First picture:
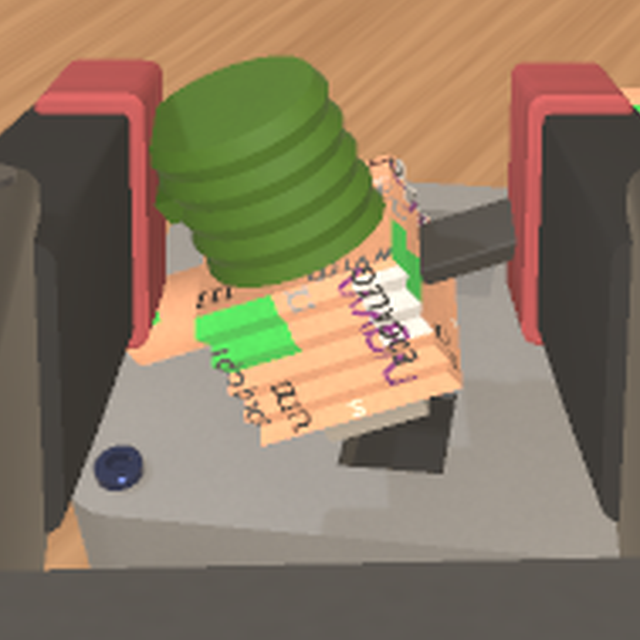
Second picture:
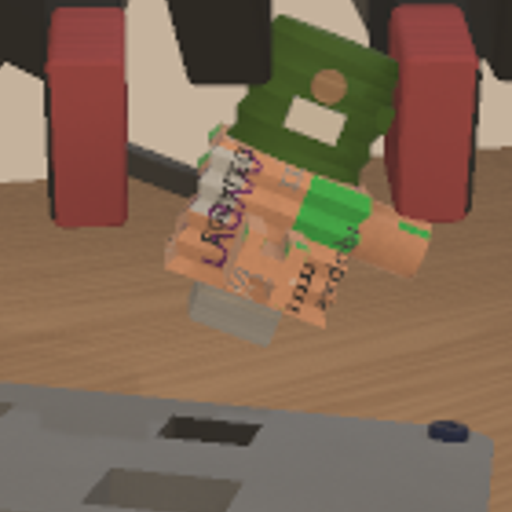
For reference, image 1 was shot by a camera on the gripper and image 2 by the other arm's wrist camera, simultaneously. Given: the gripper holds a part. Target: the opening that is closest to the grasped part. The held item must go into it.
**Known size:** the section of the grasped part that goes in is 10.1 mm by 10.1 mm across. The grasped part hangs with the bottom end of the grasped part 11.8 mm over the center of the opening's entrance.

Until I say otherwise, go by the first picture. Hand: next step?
Swing the part's top 17 deg right and 4 deg closer to the camera, pivoting on its bottom. Roll it 11 deg clockwise, as seen from its top. Shift the part 1.5 mm right and 5.4 mm farther from the camera. Then slide it straight in.
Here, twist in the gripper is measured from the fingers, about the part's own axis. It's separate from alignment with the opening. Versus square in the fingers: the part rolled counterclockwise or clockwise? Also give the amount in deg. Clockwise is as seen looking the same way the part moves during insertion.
Clockwise, 1 deg
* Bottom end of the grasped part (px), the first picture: (380, 392)
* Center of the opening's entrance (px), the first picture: (398, 428)
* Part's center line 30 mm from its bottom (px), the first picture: (258, 162)
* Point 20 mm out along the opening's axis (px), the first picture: (387, 291)
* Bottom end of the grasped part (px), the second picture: (226, 323)
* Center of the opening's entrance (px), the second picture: (209, 430)
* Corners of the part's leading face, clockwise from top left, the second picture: (189, 300), (262, 328), (265, 347), (189, 319)
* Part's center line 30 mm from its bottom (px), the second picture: (320, 92)
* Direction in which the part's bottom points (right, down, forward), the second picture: [-0.37, 0.92, 0.11]
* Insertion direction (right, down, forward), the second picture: [-0.08, 0.99, 0.09]
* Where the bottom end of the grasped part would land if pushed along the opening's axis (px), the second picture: (219, 420)
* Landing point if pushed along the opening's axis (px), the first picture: (387, 470)
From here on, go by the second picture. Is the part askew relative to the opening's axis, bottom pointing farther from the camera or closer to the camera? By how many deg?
Farther, 2 deg
